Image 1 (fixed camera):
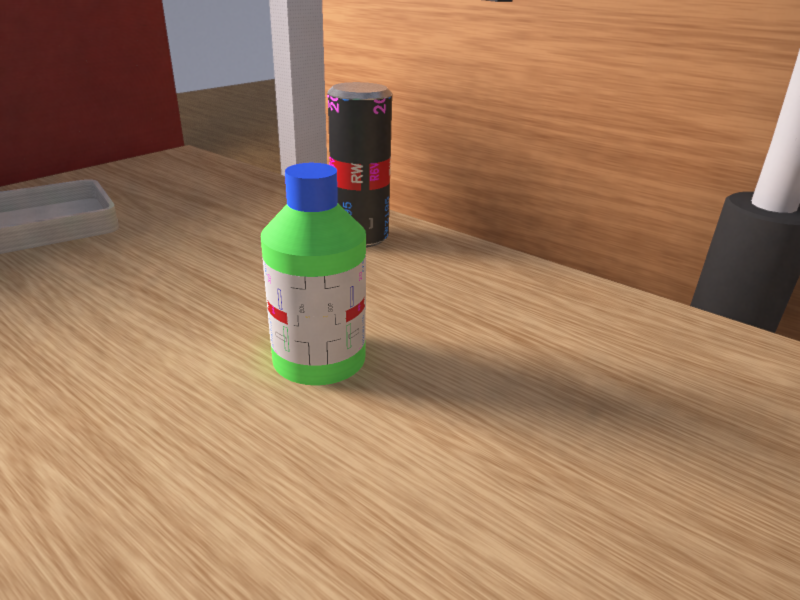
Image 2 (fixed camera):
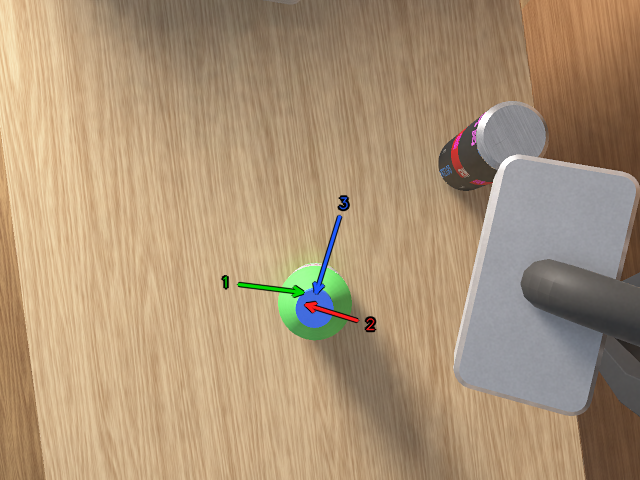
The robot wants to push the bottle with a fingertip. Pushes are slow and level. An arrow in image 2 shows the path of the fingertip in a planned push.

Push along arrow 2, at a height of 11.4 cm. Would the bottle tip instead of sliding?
Yes.
